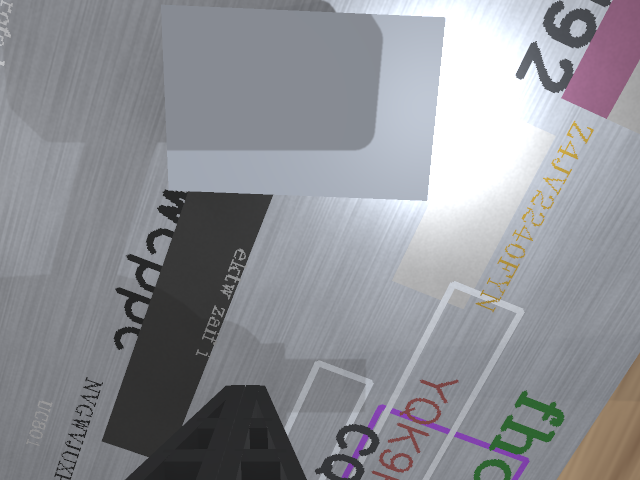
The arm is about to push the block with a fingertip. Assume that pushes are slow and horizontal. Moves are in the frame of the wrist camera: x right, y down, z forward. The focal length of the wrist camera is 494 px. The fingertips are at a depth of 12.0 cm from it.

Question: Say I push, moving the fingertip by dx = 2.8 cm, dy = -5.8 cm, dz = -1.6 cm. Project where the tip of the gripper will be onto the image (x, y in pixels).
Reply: (366, 157)

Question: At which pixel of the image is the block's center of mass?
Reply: (302, 107)

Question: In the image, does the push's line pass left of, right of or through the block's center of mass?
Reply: Right of it

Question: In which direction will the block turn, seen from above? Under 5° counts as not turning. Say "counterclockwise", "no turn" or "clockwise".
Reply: counterclockwise
